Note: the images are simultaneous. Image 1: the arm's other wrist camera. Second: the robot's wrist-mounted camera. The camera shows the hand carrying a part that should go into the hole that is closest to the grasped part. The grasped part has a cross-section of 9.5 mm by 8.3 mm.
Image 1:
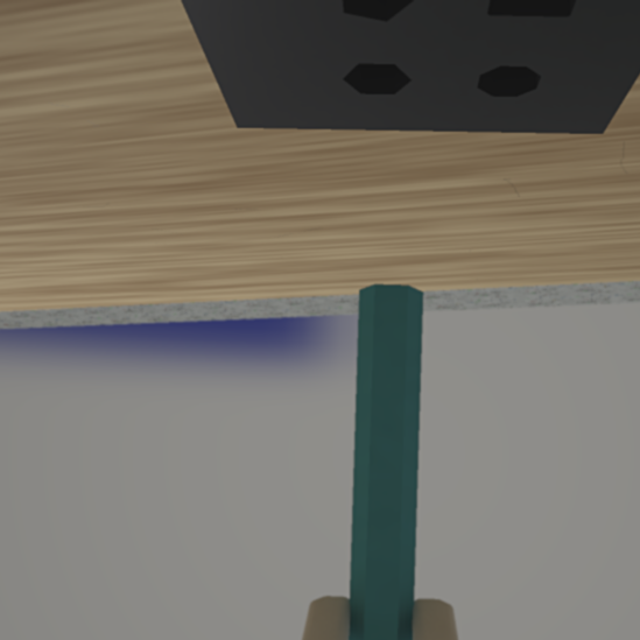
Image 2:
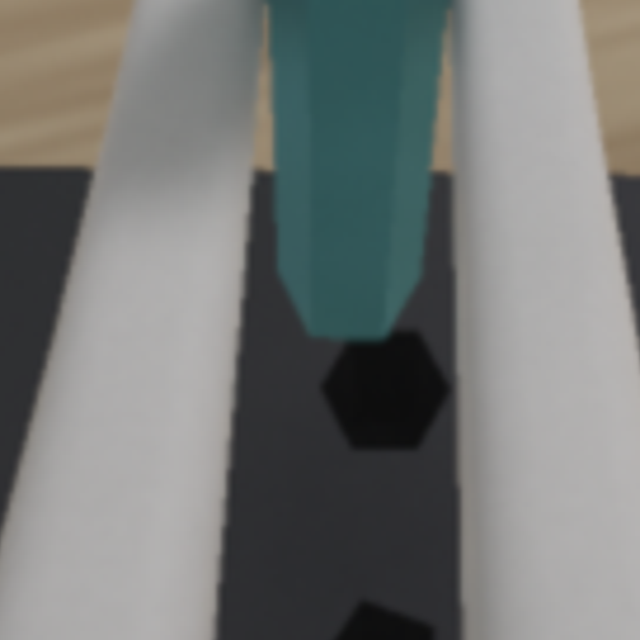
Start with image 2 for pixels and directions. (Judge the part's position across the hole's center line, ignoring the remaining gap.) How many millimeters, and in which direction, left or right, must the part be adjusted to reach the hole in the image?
2.6 mm, right
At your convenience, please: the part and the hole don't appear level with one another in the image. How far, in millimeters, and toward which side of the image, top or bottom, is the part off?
Toward the bottom, 1.3 mm
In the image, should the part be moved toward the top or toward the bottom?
Top
